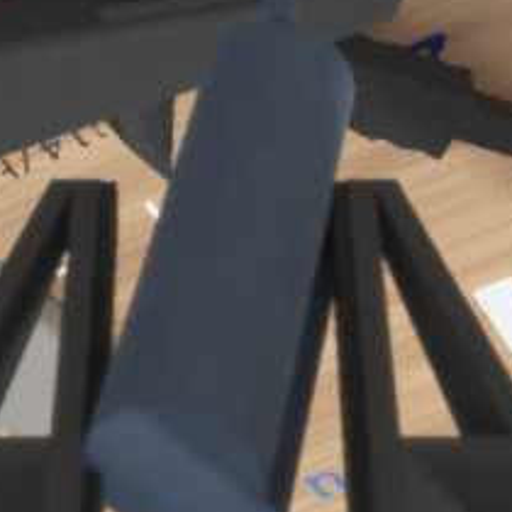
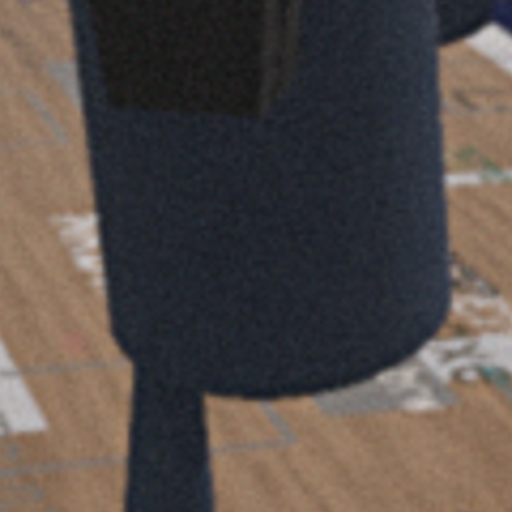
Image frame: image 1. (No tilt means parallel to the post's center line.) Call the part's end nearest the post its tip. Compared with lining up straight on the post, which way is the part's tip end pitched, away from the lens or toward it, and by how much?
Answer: Away from the lens, 2.7°
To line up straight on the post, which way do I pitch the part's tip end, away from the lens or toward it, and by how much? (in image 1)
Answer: Toward the lens, 2.7°
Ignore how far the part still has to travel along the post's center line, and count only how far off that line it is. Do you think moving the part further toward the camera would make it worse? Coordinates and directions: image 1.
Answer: No
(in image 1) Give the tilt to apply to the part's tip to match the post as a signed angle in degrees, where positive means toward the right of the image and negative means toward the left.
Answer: -10.2°
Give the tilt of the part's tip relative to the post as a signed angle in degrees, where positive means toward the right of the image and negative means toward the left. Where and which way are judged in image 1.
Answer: +10.2°
